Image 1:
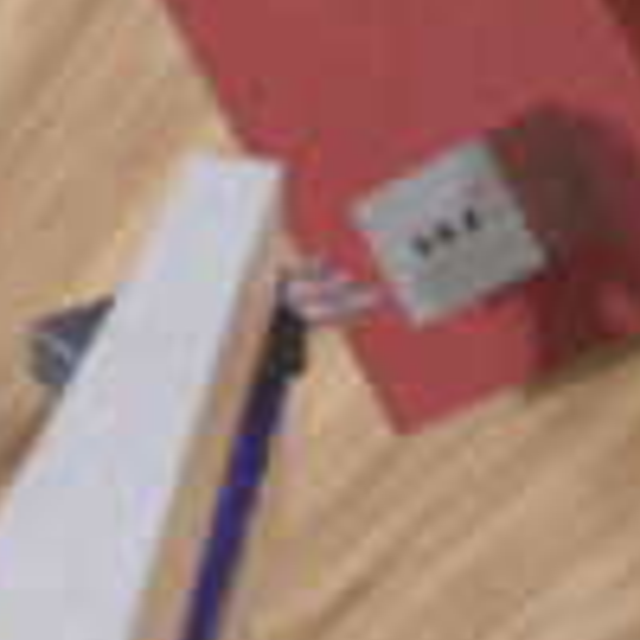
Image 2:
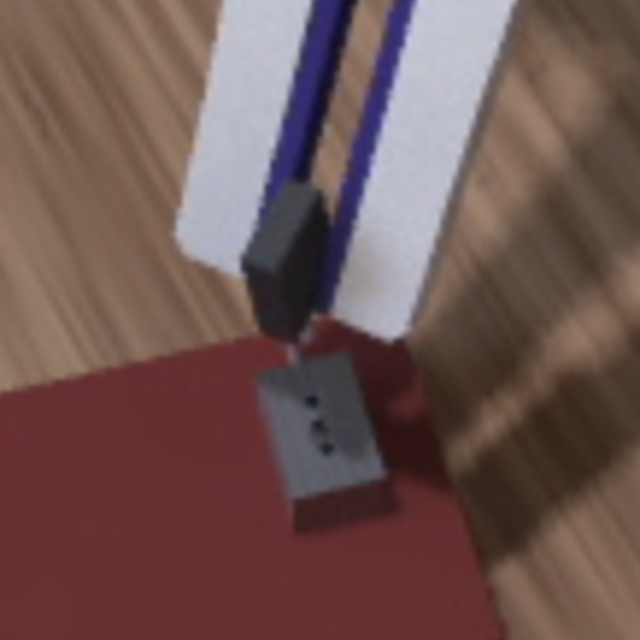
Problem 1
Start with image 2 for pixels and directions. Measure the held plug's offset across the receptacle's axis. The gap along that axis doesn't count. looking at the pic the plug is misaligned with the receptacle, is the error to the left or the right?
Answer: to the left
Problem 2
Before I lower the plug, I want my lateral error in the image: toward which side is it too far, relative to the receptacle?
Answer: The left.
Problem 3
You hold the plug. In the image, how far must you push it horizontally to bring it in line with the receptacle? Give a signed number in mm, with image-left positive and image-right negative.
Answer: -0.6 mm
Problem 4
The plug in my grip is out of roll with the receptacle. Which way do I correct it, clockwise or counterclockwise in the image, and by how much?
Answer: Counterclockwise, by 41°.
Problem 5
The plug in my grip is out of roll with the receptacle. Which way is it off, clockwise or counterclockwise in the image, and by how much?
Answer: Clockwise, by 41°.
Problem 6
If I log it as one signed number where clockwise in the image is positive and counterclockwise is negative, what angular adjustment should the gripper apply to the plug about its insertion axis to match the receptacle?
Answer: -41°
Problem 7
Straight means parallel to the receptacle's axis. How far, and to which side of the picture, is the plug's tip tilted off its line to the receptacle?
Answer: 5° to the right
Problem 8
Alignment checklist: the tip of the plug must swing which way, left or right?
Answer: left
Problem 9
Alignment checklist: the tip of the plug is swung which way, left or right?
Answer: right
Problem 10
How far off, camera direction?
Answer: 2.6 mm too far from the camera.
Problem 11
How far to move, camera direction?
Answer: 2.6 mm toward the camera.
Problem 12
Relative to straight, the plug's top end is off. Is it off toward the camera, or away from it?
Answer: toward
